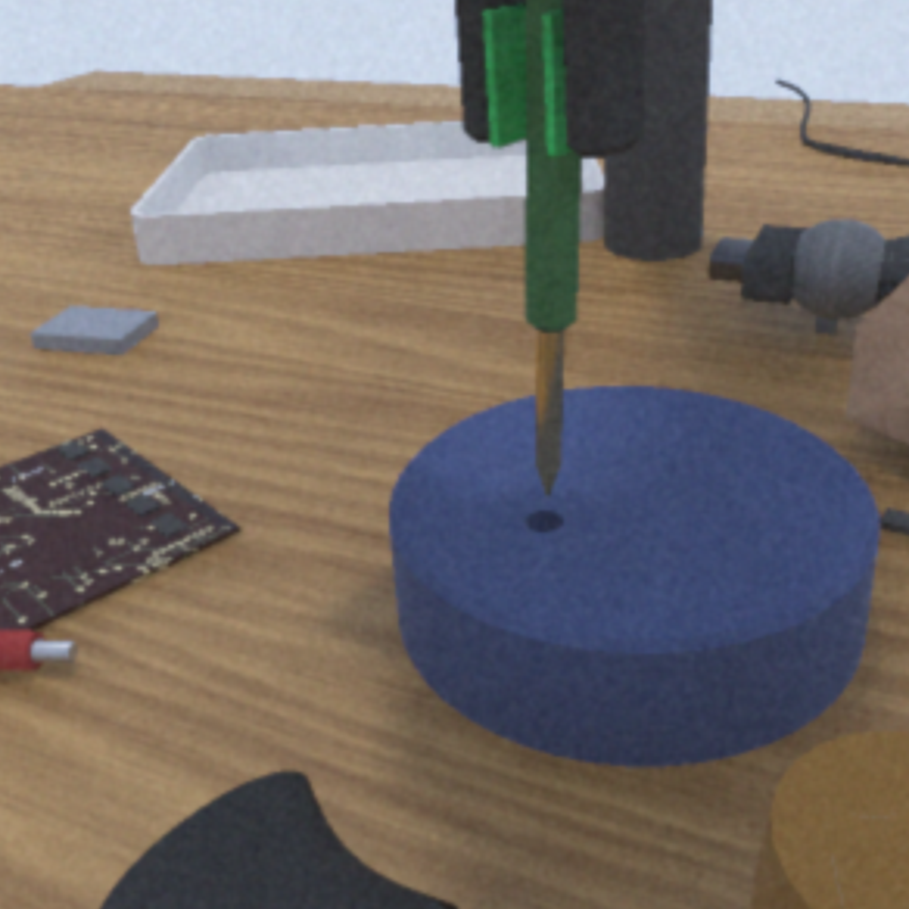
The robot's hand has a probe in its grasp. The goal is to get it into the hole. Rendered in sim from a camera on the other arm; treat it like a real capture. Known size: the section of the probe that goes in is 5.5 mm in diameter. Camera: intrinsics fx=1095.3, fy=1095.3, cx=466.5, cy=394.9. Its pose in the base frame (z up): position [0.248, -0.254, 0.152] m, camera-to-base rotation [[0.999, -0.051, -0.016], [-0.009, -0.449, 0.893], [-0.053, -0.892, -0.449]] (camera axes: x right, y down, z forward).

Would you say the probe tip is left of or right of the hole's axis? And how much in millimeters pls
Right, 0.9 mm

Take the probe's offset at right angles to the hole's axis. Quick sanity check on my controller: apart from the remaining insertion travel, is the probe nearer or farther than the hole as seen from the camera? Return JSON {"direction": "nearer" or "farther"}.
{"direction": "farther"}

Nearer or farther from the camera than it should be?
farther

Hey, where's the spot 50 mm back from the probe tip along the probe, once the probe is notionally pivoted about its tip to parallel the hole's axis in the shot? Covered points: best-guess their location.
(542, 266)

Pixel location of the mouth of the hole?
(543, 521)

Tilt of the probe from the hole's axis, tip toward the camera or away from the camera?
Away

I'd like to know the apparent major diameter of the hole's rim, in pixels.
39 px

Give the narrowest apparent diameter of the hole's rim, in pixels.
22 px

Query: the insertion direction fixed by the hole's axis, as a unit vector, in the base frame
[0.00, 0.00, -1.00]

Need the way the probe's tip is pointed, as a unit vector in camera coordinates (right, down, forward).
[0.02, 0.87, 0.49]

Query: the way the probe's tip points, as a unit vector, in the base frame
[-0.03, 0.04, -1.00]

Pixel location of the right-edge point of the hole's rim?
(563, 520)

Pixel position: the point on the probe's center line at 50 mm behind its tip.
(551, 269)

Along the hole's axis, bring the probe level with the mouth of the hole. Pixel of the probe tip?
(548, 511)

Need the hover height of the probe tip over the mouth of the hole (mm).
3.7 mm

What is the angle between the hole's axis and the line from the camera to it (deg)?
57°

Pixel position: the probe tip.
(547, 495)

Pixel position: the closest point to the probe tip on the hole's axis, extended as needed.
(543, 505)
